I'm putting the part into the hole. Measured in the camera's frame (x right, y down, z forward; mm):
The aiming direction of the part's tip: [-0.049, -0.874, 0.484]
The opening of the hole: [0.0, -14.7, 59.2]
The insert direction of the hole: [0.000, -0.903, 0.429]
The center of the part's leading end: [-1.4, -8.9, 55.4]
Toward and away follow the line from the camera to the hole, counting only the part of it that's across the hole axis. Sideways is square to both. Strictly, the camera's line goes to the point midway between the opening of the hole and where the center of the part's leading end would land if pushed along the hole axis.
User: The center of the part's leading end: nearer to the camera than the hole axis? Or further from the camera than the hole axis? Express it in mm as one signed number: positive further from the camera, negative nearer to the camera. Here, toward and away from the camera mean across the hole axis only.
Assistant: -1
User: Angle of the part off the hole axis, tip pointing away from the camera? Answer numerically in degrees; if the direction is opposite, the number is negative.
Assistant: +4
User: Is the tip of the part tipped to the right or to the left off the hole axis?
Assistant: left
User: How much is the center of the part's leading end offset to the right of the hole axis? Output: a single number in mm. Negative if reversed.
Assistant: -1
